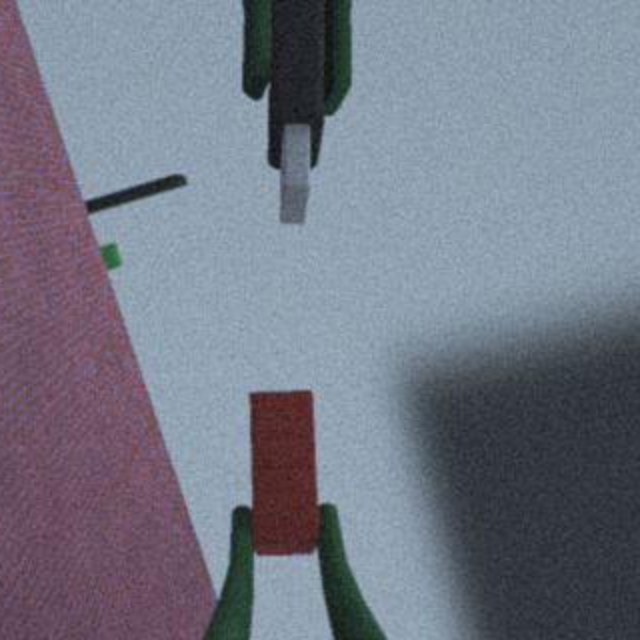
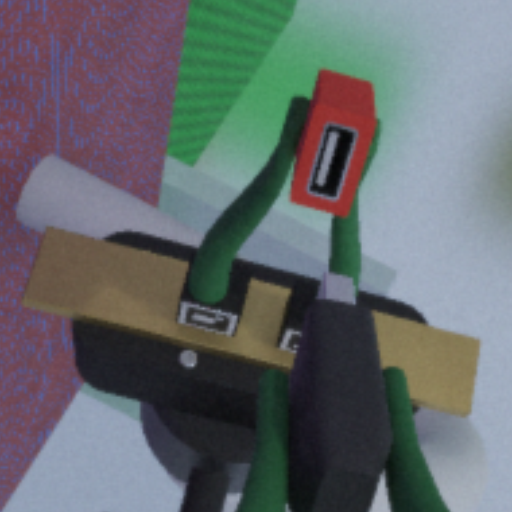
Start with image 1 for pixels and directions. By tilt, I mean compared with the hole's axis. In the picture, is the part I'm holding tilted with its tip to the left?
Yes

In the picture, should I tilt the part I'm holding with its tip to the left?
No

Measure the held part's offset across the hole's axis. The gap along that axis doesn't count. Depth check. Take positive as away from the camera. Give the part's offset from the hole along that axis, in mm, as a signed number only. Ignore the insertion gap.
-11.4

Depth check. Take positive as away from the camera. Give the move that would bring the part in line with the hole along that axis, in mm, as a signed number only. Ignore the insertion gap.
+11.4

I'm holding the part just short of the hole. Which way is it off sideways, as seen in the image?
Right.

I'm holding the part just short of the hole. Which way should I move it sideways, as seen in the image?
Left.

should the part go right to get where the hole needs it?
no
